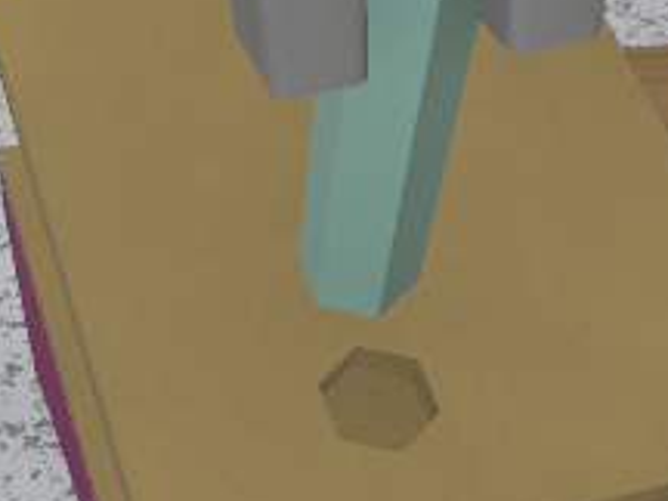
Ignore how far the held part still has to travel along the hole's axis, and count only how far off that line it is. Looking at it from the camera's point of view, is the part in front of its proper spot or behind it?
behind

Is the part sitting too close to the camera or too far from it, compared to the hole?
Too far

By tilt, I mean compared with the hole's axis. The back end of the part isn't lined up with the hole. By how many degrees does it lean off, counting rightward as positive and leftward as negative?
-2°

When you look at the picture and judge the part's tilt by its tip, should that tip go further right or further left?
The tip should go further left.

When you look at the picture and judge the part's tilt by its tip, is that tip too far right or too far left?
The tip is too far right.

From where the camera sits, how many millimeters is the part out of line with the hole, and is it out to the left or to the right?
4.7 mm, to the left

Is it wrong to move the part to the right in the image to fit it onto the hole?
No

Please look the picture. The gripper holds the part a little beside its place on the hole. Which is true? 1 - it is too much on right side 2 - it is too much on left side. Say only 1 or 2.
2
